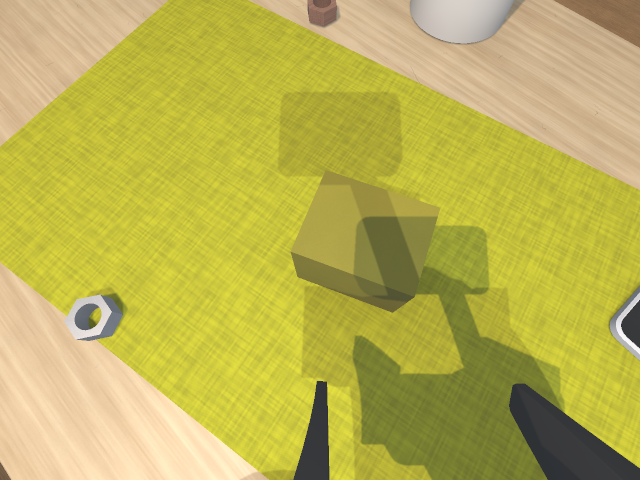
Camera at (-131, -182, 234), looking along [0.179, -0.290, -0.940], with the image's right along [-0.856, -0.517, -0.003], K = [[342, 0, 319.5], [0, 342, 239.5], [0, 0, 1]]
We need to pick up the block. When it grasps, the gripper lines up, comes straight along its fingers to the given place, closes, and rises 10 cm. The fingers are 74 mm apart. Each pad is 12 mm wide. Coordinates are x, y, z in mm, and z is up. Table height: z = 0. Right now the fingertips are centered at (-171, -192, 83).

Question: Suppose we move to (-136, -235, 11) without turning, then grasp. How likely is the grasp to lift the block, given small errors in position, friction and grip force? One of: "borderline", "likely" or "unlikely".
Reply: unlikely

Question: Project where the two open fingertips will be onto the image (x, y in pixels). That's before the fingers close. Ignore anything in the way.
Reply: (313, 293) and (426, 294)

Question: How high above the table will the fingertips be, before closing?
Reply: 11 mm
